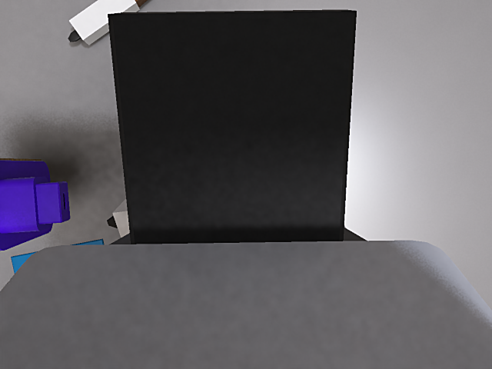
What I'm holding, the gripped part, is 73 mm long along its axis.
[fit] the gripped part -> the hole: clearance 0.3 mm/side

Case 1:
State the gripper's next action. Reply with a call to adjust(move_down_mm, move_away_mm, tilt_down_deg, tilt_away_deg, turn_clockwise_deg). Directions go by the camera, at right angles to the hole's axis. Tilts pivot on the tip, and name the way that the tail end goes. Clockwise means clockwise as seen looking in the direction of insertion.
adjust(-7.7, -8.9, 4, 16, 19)
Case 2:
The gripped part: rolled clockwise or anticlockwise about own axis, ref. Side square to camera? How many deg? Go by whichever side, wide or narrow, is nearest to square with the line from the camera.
Can't tell exactly from this view: probably between 2 degrees clockwise and 31 degrees anticlockwise. A closer look or another angle would help.
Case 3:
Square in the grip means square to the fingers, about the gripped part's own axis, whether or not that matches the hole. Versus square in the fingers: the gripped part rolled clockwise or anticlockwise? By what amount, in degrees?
Unclear from this view: somewhere between 21 degrees clockwise and 11 degrees anticlockwise. I'd look again from closer, or from another side.
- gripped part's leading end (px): [108, 222]
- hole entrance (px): [64, 201]
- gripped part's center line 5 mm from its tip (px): [121, 221]
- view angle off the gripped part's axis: 61 degrees
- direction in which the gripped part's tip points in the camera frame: [-0.96, 0.14, 0.23]
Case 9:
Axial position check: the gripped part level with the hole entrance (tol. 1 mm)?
no
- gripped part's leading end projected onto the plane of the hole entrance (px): [74, 225]
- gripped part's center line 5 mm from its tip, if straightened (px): [123, 221]
